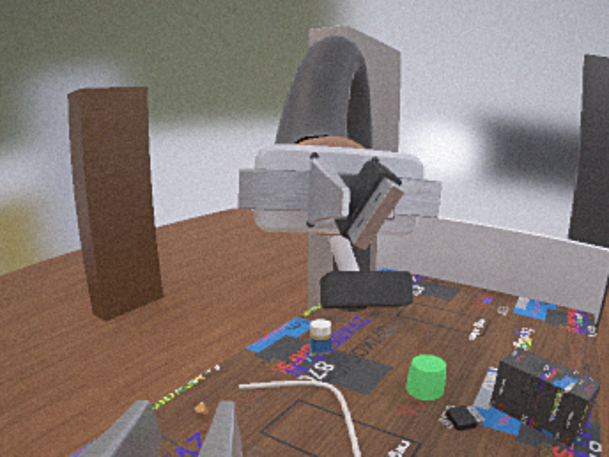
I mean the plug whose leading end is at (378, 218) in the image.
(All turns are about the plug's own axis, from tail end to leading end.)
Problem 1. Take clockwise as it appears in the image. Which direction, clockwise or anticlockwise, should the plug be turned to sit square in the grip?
Anticlockwise
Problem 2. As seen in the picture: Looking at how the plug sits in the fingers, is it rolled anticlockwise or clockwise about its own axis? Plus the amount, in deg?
26 deg clockwise
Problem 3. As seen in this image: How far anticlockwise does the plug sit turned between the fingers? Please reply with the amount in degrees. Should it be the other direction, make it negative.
-26
